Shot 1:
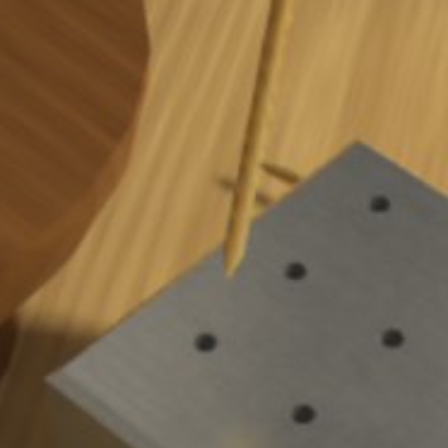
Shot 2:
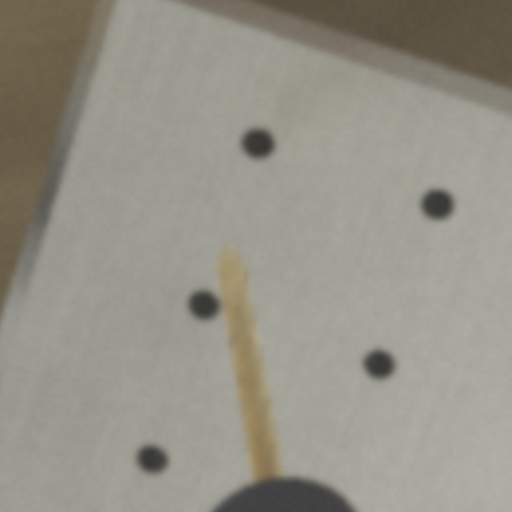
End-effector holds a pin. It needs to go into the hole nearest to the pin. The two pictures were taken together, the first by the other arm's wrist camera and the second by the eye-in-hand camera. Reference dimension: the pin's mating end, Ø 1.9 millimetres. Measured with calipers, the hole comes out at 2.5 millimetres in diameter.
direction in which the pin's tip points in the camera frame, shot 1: [-0.15, 0.70, 0.70]
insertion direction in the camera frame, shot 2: [0.09, -0.33, 0.94]
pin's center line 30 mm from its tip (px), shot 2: (271, 497)
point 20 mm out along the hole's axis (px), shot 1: (201, 199)
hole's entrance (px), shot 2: (258, 143)
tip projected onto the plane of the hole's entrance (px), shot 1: (228, 355)
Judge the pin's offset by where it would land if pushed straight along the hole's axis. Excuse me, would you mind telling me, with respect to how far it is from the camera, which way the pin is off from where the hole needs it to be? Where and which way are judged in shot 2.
Too far from the camera
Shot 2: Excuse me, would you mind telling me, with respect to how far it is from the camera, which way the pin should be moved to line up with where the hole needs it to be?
Nearer the camera
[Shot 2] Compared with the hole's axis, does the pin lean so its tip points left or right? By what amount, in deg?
left, 14°
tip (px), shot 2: (227, 246)
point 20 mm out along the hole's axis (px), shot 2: (213, 261)
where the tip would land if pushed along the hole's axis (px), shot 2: (251, 180)
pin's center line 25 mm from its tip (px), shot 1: (274, 43)
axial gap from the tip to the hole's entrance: 1.13 cm
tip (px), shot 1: (227, 277)
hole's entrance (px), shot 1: (205, 342)
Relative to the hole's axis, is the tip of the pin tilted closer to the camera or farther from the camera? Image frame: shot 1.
closer
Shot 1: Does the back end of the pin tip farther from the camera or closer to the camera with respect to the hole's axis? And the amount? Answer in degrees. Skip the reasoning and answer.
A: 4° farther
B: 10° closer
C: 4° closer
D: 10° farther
D
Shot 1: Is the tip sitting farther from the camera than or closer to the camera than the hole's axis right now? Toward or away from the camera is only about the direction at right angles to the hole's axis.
closer
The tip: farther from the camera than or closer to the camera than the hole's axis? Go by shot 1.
closer
